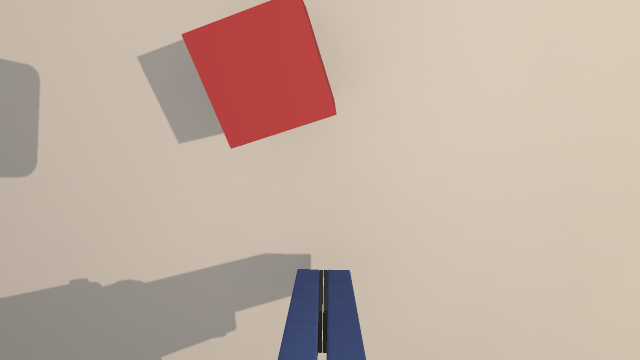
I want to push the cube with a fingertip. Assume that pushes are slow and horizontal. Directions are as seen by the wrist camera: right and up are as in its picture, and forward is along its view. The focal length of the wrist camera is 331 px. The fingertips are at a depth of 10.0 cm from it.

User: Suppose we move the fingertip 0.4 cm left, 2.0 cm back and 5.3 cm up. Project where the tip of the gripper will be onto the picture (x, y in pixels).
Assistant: (308, 101)

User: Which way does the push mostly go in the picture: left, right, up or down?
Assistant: up

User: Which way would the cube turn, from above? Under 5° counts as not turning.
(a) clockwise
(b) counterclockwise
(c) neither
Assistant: b
